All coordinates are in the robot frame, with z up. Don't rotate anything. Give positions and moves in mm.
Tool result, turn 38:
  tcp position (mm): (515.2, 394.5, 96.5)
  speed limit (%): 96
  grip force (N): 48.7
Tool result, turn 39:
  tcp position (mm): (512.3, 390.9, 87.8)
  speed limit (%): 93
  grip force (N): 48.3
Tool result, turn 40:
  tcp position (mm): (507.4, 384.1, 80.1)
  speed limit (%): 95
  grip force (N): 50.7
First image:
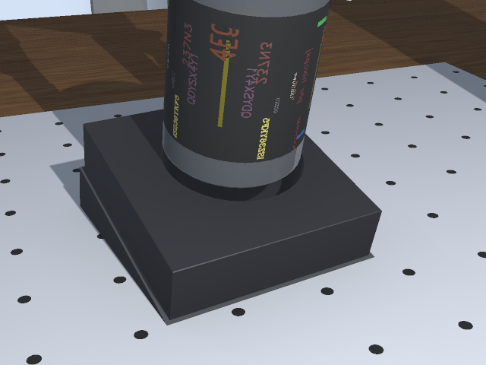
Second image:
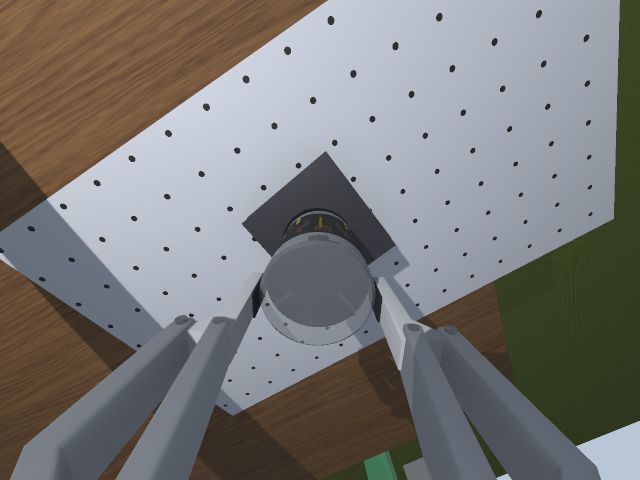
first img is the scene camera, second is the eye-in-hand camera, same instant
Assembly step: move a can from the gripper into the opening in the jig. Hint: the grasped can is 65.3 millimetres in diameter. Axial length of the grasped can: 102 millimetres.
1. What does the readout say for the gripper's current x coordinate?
507.4
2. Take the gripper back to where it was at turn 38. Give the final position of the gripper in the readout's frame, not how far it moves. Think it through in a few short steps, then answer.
Now at (507.4, 384.1, 80.1)
Move by (7.8, 10.4, 16.4)
x: 507.4 + 7.8 = 515.2
y: 384.1 + 10.4 = 394.5
z: 80.1 + 16.4 = 96.5
Answer: (515.2, 394.5, 96.5)
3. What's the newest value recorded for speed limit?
95%
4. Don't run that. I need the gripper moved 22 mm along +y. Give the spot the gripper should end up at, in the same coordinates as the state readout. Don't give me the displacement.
(507.4, 406.1, 80.1)
